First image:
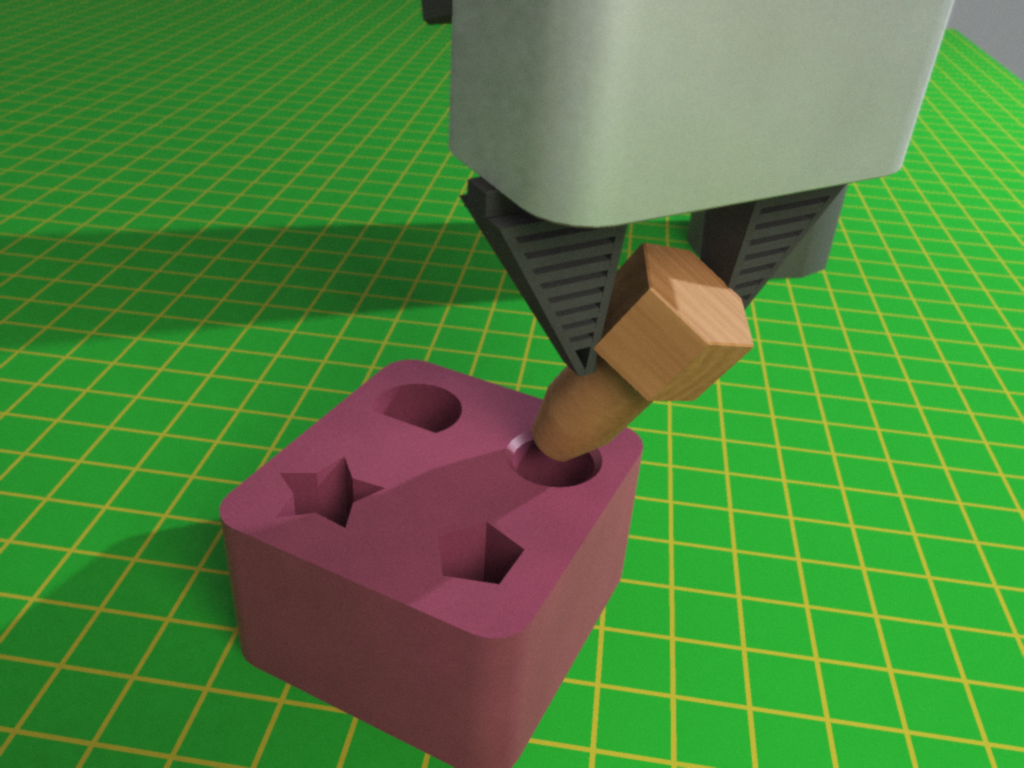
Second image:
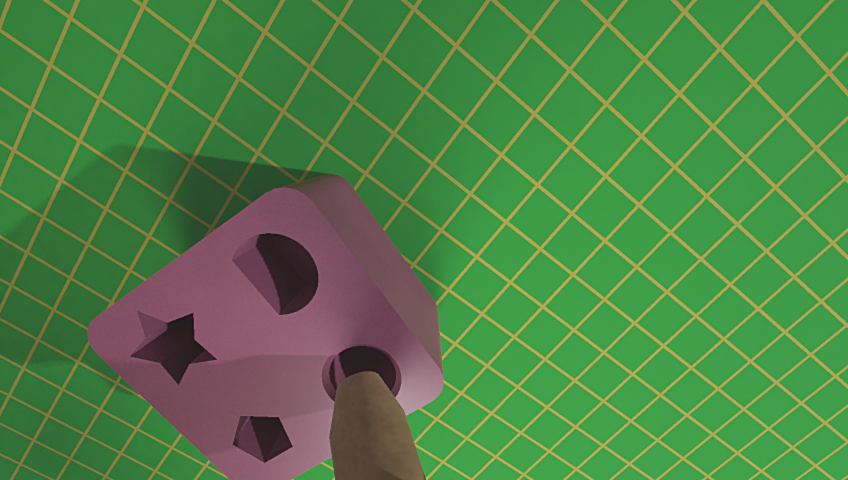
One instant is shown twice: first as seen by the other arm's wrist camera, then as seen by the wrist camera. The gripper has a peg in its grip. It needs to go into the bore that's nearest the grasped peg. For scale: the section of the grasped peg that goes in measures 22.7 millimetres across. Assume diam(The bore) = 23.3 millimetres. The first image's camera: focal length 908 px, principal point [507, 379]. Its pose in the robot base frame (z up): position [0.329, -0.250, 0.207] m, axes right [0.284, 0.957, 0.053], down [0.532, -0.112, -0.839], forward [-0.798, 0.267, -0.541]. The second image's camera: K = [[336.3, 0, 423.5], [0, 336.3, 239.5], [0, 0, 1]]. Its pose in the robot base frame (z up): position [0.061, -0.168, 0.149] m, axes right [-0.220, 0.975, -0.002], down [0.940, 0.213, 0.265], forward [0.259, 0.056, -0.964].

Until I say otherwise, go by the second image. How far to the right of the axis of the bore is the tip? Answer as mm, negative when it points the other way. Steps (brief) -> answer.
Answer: Tip at [358, 384], bore at [361, 379]
Gap along the axis ≈ 4.7 mm
Pushed straight in, it lands at [361, 375]
Its miss has a component of 1.1 px left
Scale that way ≈ 2.95 px/mm
Offset = 1.1 / 2.95 = 0.4 mm
Answer: -0.4
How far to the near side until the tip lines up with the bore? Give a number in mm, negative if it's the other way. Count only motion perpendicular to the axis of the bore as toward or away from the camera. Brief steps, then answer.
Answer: The second image: tip at [358, 384], bore at [361, 379]
The first image: tip at [552, 440], bore at [554, 456]
Let g be the gap along the axis, d the offset away from the second image's camera, and s the offset to the right in the second image
s ≈ -0.4 mm
In the second image it looks 1.9 mm out along the axis: 0.63 g + 0.78 d = 1.9
In the first image it looks 4.5 mm out along the axis: 0.79 g - 0.57 d + 0.2 s = 4.5
Solving: g = 4.8 mm, d = -1.4 mm
Answer: -1.4
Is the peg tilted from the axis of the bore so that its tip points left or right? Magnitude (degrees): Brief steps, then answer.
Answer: Tip at [358, 384]
20 mm back along its center line: [373, 449]
If it were straight, that would be at [344, 435]
The difference has a component of 31.9 px right
At about 3.62 px/mm, that's 31.9 / 3.62 = 8.8 mm
Its tail end leans asin(8.8 / 20) = 26° that way, so its tip points left
Answer: 26° left
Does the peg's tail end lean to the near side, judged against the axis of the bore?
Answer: no
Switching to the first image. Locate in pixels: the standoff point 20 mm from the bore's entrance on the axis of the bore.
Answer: [560, 397]
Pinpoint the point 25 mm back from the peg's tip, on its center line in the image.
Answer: [606, 386]
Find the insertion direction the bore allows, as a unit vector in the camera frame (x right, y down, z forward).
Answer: [-0.05, 0.84, 0.54]
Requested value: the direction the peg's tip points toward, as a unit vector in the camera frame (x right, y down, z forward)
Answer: [-0.54, 0.61, 0.59]
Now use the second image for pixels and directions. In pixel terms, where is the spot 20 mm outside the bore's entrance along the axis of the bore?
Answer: [348, 425]
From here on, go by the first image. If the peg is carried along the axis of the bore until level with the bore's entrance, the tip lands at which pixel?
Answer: [551, 453]
